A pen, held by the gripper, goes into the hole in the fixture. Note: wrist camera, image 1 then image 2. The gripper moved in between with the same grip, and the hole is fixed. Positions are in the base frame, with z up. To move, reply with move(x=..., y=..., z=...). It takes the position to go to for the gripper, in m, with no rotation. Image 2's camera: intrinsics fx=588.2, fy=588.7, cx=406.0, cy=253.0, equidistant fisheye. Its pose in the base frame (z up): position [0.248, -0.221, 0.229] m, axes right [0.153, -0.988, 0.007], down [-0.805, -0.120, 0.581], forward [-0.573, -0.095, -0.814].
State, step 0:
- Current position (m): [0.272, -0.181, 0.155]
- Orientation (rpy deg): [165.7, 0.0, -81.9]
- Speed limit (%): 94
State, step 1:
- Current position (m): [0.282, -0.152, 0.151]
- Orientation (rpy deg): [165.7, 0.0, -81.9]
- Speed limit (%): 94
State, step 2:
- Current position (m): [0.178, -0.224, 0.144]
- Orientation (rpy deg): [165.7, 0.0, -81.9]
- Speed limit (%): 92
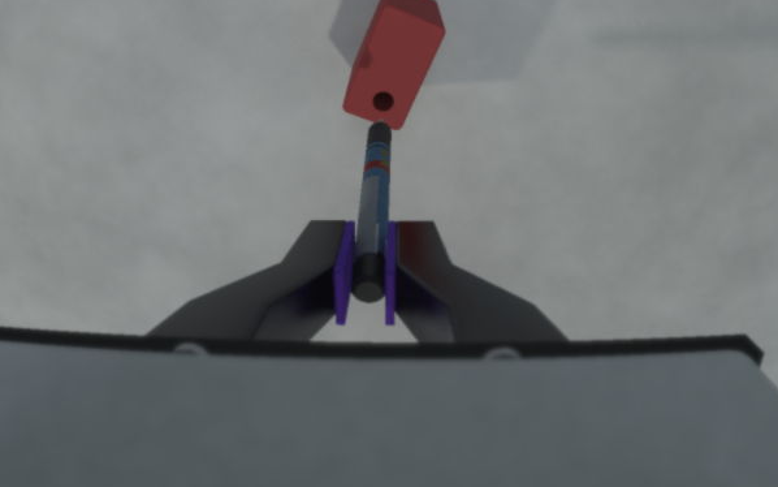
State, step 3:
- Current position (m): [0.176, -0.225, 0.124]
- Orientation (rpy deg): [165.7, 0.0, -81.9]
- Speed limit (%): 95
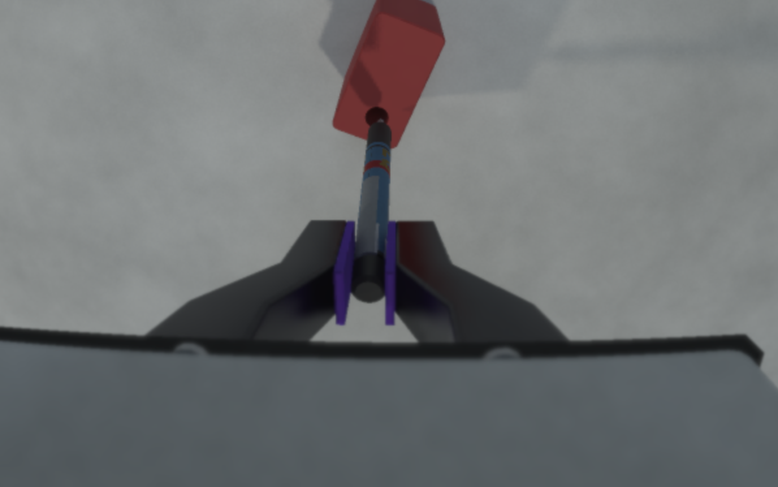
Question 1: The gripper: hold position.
move(x=0.176, y=-0.225, z=0.124)
